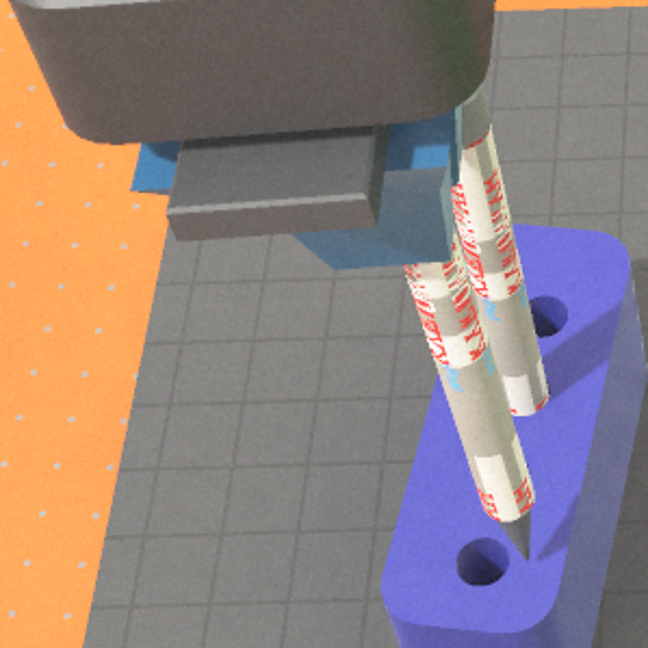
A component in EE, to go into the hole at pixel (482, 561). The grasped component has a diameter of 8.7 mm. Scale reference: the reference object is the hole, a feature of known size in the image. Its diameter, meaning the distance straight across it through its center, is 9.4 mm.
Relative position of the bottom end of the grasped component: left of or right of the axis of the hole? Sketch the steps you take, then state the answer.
Leading end at (527, 557), hole at (482, 561)
Gap along the axis ≈ 2.8 mm
Pushed straight in, it lands at (529, 565)
Its miss has a component of 44.2 px right
Scale that way ≈ 5.89 px/mm
Offset = 44.2 / 5.89 = 7.5 mm
Answer: right

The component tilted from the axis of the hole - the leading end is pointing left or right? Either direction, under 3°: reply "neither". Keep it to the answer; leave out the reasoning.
neither

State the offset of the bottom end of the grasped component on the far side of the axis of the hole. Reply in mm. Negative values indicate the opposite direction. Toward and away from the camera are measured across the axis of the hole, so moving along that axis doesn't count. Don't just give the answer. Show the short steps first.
Leading end at (527, 557), hole at (482, 561)
Gap along the axis ≈ 2.8 mm
Pushed straight in, it lands at (529, 565)
Its miss has a component of 17.1 px toward the camera
Scale that way ≈ 5.1 px/mm
Offset = 17.1 / 5.1 = 3.4 mm
Answer: -3.4

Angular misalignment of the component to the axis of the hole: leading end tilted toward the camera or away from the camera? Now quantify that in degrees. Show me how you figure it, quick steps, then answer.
If it were straight, the component would be seen about 30° from end-on
It's seen about 34° from end-on
Its tail end leans 34 - 30 = 4° away from the camera, so its leading end points toward the camera
Answer: 4° toward

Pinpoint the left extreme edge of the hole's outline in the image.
(456, 569)

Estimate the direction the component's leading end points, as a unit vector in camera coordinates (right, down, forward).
[0.08, 0.70, 0.71]

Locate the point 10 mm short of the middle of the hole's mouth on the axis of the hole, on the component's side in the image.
(474, 533)

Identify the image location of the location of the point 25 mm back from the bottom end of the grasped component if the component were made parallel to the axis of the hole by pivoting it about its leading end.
(508, 483)
